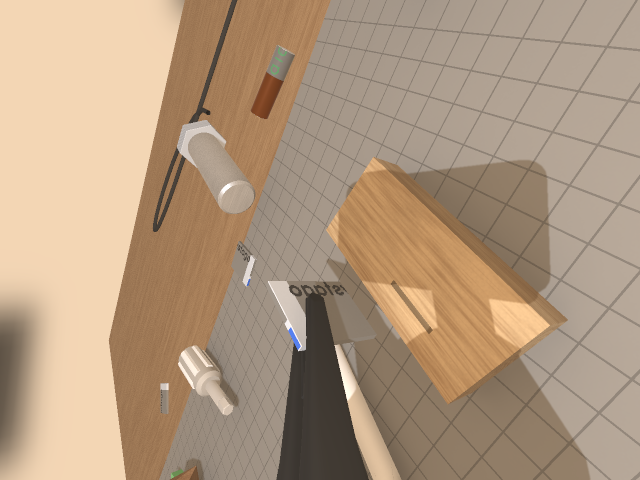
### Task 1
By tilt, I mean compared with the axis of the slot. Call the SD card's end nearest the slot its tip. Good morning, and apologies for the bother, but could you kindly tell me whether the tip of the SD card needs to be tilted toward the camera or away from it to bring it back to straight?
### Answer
Toward
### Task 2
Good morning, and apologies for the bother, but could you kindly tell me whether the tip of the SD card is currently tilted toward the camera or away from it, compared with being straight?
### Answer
Away
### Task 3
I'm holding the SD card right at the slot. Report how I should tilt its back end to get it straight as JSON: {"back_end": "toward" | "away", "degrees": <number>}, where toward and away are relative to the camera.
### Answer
{"back_end": "away", "degrees": 2}
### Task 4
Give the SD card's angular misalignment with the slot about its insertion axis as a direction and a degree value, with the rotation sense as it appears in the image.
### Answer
anticlockwise 2 deg
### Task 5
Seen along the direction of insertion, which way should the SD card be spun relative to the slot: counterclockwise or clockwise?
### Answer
It should be spun clockwise.
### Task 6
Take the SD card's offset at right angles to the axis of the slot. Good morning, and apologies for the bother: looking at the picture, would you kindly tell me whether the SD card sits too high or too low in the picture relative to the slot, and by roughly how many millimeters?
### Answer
Too high, by 0.8 mm
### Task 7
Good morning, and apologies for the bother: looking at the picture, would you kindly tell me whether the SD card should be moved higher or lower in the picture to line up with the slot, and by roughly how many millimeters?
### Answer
Lower, by 0.8 mm
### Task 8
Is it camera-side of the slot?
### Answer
No.
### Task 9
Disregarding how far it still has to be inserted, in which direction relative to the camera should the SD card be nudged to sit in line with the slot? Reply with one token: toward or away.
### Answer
toward
